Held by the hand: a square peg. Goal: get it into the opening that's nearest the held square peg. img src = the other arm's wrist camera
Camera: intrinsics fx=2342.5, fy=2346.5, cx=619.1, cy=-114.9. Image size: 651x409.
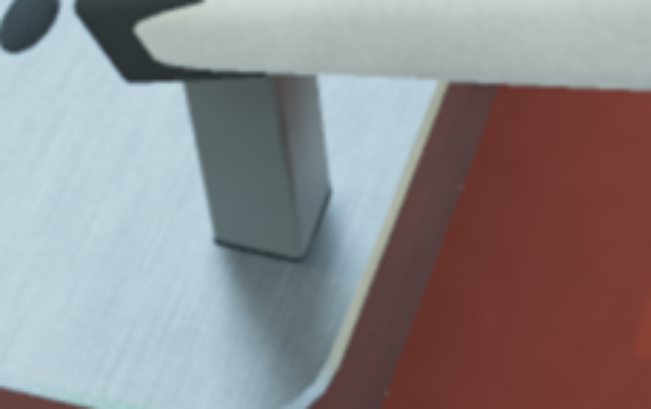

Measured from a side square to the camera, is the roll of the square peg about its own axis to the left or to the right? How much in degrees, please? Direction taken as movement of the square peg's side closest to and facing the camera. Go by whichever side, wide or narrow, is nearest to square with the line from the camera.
left, 26.9°
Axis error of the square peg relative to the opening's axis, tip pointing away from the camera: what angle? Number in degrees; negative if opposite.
4.9
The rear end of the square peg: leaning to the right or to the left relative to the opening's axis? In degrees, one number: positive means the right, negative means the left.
0.9
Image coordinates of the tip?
[272, 209]
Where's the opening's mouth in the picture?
[273, 214]
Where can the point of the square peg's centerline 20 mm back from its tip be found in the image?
[255, 104]
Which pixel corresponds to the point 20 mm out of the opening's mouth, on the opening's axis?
[250, 96]
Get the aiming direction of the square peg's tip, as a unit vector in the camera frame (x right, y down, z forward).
[-0.03, 0.62, 0.78]
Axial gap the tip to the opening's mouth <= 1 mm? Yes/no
yes
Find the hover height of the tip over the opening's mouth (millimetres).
0.9 mm
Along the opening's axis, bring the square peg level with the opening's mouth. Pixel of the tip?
[273, 214]
